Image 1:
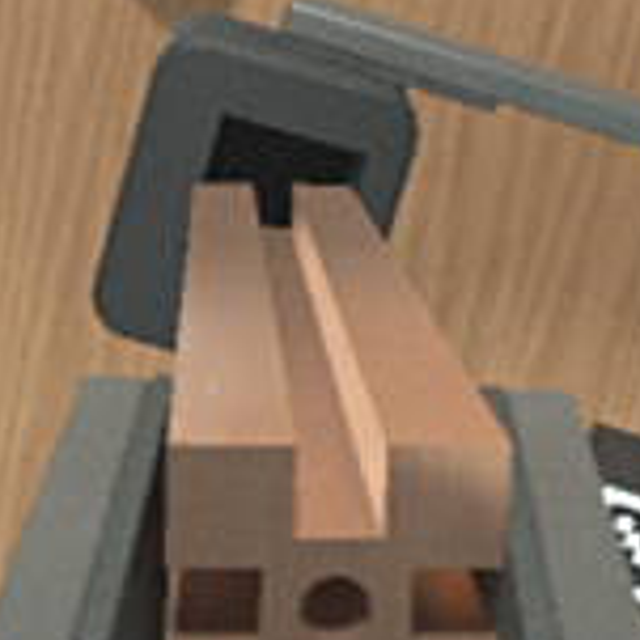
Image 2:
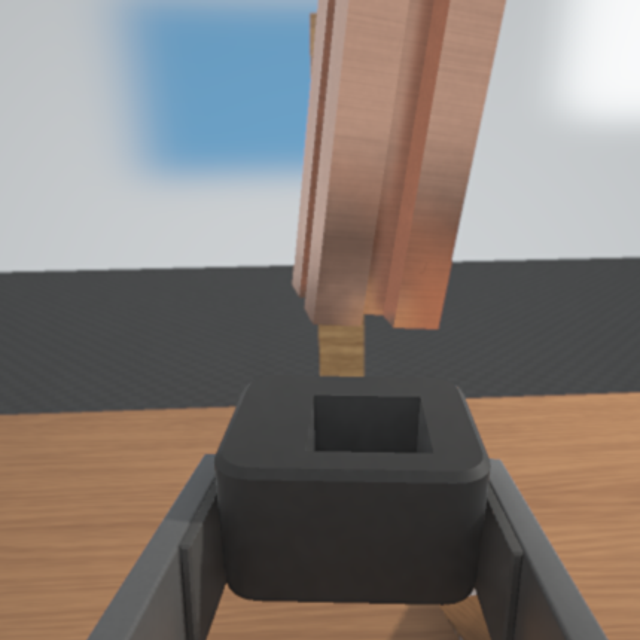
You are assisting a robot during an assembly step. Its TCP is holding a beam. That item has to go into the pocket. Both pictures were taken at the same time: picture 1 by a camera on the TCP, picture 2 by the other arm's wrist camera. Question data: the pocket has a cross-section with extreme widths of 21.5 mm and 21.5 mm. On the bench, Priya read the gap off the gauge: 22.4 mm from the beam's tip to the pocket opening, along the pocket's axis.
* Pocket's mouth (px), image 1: [274, 204]
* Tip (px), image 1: [270, 261]
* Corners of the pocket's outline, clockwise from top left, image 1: [222, 112], [368, 154], [324, 293], [181, 253]
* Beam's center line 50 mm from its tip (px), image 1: [287, 352]
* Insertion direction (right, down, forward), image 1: [-0.02, -0.23, 0.97]
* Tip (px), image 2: [360, 305]
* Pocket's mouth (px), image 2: [368, 421]
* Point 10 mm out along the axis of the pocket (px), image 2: [369, 371]
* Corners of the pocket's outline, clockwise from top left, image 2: [313, 395], [420, 396], [433, 453], [304, 451]
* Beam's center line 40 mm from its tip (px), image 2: [400, 30]
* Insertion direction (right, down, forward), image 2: [-0.01, 0.92, 0.40]
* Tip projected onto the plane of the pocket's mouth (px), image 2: [358, 422]
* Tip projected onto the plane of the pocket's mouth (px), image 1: [273, 217]
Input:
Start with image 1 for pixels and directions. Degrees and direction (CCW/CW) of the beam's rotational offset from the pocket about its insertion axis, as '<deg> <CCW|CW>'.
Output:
14.9 CCW
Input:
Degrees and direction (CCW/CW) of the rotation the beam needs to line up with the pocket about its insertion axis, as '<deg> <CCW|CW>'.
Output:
14.9 CW
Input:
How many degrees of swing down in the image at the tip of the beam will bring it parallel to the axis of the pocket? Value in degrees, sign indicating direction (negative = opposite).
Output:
-6.2
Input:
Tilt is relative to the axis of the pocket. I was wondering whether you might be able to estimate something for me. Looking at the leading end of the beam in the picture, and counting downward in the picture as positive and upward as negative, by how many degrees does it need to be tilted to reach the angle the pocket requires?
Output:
-6.2°
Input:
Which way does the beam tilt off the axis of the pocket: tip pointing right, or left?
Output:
Left
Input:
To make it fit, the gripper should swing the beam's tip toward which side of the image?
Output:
Right
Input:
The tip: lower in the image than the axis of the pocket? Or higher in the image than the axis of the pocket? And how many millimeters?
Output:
Lower, 2 mm
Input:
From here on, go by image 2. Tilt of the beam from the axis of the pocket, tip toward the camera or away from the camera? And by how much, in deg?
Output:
Away, 1.1 deg
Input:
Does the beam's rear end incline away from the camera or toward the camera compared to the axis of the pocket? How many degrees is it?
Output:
Toward, 1.1 deg
